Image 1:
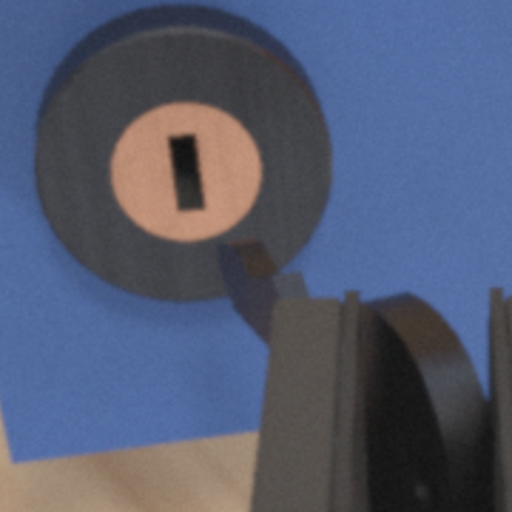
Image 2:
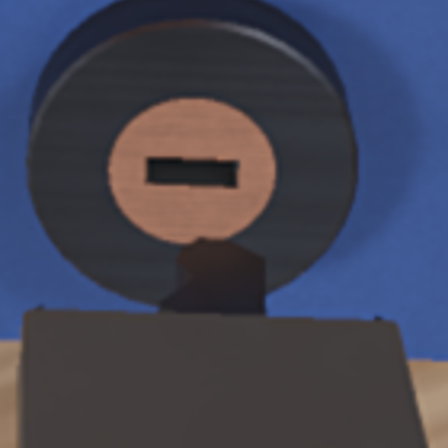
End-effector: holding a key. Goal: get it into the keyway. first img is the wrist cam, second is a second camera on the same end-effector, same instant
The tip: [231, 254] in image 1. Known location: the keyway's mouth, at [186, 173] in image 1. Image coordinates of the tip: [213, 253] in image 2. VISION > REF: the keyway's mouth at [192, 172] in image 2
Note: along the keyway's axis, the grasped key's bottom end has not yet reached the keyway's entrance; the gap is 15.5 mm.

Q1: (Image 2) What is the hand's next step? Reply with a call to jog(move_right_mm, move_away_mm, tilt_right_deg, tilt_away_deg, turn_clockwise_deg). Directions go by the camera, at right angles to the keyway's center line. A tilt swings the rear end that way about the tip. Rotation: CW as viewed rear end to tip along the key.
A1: jog(-1.1, 2.6, 3, 15, -2)
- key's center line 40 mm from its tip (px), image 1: [434, 464]
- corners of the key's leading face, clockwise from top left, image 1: [216, 244], [243, 239], [245, 263], [219, 269]
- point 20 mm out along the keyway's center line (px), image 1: [200, 275]
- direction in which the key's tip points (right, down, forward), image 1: [-0.42, -0.41, 0.81]
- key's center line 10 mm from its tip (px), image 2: [210, 303]
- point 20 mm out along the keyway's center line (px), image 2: [203, 324]
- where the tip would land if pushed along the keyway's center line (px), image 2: [203, 142]
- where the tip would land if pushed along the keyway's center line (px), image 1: [218, 177]
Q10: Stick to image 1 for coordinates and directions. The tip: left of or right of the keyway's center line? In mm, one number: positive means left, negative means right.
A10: -2.7
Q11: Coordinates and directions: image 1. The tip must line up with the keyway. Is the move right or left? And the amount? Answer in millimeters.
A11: left, 2.7 mm
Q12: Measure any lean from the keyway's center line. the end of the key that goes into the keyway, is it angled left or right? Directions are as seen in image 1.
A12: left
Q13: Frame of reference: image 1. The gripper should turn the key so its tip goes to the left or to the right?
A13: So the tip goes to the right.
